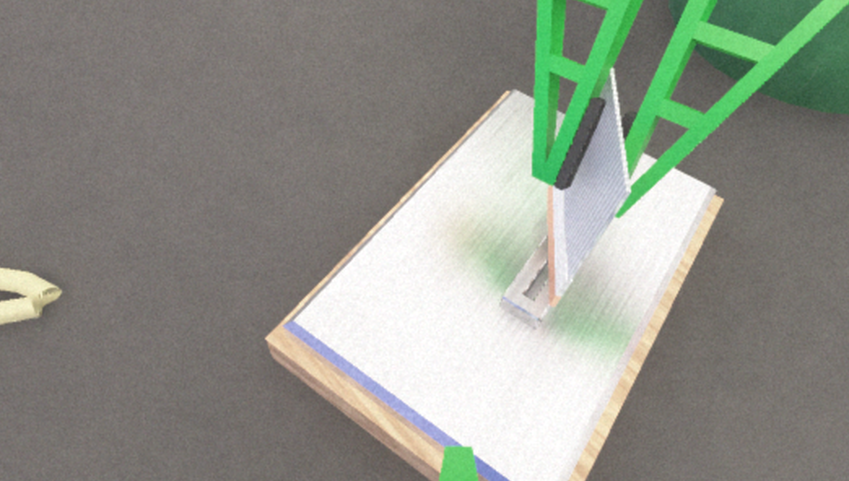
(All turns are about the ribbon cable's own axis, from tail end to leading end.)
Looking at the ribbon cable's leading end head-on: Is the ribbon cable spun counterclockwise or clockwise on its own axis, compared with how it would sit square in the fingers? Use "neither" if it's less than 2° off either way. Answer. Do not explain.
Clockwise
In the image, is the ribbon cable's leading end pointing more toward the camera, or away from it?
Away
